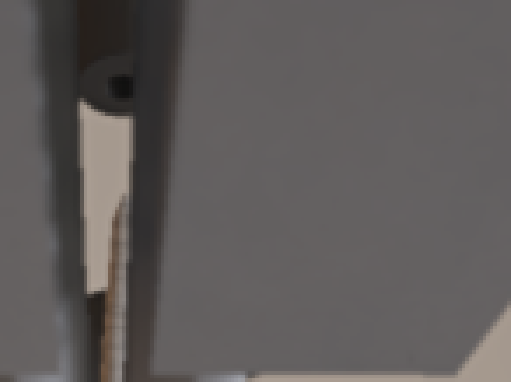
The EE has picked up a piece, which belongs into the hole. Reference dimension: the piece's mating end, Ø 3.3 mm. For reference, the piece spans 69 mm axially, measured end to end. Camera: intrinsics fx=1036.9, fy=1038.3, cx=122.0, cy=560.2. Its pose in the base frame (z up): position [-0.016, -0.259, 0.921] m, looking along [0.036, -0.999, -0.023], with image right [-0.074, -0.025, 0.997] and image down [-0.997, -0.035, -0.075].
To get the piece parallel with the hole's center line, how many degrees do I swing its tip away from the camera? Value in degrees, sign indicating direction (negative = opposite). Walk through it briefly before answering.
Tip at (125, 193)
20 mm back along its center line: (117, 317)
If it were straight, that would be at (125, 318)
The difference has a component of 1.3 px towards the camera
At about 3.42 px/mm, that's 1.3 / 3.42 = 0.4 mm
Its back end leans asin(0.4 / 20) = 1° that way, so its tip points away from the camera
Final answer: -1
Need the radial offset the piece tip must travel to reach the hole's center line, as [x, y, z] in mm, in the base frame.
[-0.5, -2.5, -0.4]
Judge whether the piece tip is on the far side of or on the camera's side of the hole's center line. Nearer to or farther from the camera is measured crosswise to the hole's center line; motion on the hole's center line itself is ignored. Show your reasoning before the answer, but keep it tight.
Tip at (125, 193), hole at (122, 87)
Gap along the axis ≈ 20.2 mm
Pushed straight in, it lands at (124, 75)
Its miss has a component of 12.1 px towards the camera
Scale that way ≈ 4.63 px/mm
Offset = 12.1 / 4.63 = 2.6 mm
Final answer: Camera's side
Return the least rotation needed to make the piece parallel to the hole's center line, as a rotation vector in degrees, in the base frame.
[1, 3, 1]
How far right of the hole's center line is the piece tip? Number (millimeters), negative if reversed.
+0.3
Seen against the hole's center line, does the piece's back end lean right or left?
Left
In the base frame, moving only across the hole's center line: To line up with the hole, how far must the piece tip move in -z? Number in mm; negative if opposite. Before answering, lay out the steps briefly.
Move right ≈ -0.3 mm, along [-0.07, -0.02, 1.00]
Move away from the camera ≈ 2.6 mm, along [-0.22, -0.98, -0.04]
z: -0.3 × 1.0 + 2.6 × -0.04 = -0.4 mm
Final answer: +0.4
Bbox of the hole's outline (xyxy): [104, 74, 140, 99]
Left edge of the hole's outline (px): (104, 87)
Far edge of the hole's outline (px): (122, 100)
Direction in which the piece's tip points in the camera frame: [0.06, -0.96, 0.27]
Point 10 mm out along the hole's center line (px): (122, 144)
